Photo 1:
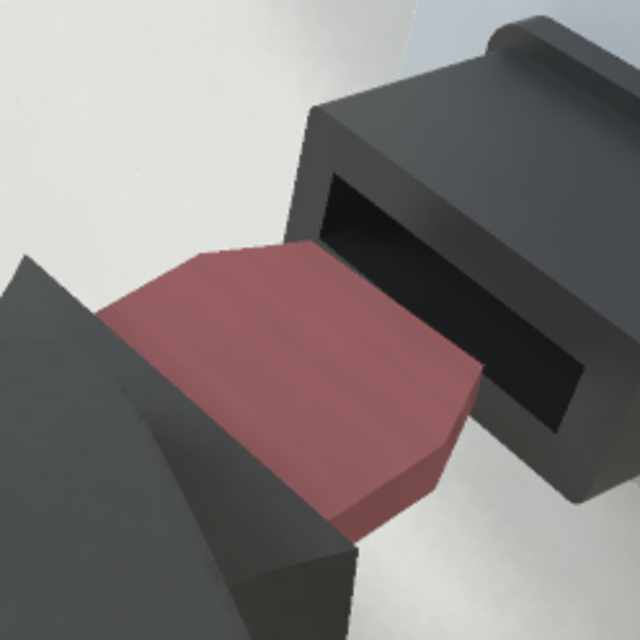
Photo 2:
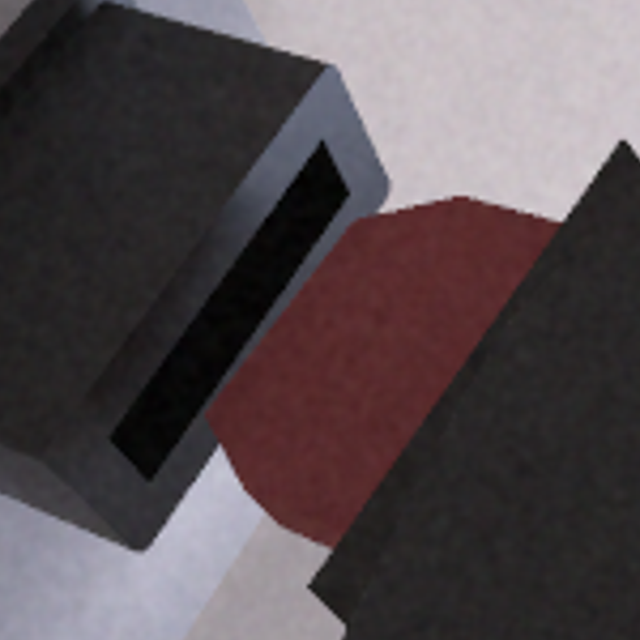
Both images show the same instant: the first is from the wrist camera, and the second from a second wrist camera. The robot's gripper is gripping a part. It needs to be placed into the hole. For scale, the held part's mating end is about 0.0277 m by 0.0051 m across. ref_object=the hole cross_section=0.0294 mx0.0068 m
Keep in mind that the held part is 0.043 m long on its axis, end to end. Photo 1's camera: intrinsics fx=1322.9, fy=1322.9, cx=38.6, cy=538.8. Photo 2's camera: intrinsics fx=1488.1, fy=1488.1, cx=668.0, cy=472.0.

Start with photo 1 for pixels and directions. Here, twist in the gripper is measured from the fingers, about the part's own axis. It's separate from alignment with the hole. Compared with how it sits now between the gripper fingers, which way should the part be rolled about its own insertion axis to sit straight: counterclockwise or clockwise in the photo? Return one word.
clockwise
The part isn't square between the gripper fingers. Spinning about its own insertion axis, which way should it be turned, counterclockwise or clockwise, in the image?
clockwise
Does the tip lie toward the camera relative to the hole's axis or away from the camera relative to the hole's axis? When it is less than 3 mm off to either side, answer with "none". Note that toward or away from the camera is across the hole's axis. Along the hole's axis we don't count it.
none
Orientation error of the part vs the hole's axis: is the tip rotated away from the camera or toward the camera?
Toward
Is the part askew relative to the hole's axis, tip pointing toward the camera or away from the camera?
Toward
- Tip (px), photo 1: (390, 316)
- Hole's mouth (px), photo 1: (438, 296)
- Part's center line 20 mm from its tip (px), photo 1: (194, 436)
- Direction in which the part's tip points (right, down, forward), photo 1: [0.82, -0.50, 0.27]
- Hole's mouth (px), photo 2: (238, 307)
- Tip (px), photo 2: (292, 328)
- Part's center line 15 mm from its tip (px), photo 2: (440, 380)
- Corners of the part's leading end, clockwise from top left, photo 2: (354, 219), (374, 249), (229, 441), (203, 414)
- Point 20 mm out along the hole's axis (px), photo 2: (456, 384)
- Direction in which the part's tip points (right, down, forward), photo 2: [-0.82, -0.29, 0.48]
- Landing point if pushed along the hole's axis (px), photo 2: (237, 308)
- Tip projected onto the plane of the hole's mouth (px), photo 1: (440, 297)
